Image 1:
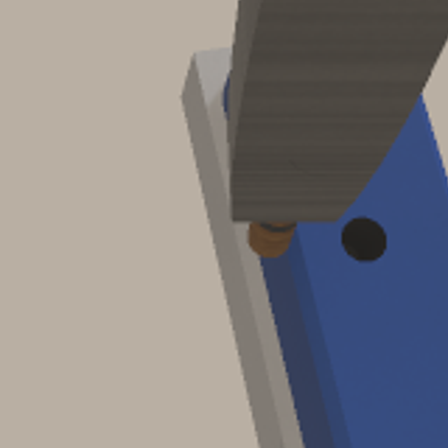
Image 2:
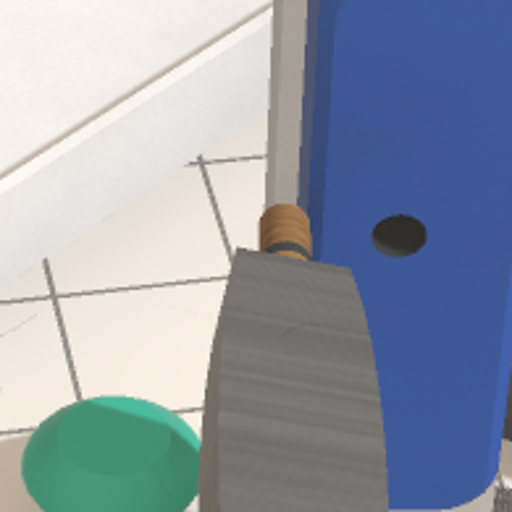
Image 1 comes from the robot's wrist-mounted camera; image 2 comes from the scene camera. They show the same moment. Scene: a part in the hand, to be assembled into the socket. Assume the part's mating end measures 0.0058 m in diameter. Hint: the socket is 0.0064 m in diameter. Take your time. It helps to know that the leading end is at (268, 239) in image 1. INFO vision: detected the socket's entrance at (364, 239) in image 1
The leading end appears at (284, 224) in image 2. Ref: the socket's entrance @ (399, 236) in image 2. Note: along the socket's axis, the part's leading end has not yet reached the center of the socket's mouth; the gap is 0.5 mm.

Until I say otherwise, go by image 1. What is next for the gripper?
Tilt the part's back end 3° to the right and 8° toward the bottom of the picture, pivoting on its leading end. Shift the part 13.4 mm to the right. Then push it straight in.
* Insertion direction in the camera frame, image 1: [-0.06, 0.32, 0.94]
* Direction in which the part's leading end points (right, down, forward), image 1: [0.00, 0.46, 0.89]
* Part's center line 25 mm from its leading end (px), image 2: (287, 344)
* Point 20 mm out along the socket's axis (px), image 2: (411, 353)
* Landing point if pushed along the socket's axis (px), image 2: (284, 221)
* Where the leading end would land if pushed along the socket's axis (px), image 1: (267, 240)
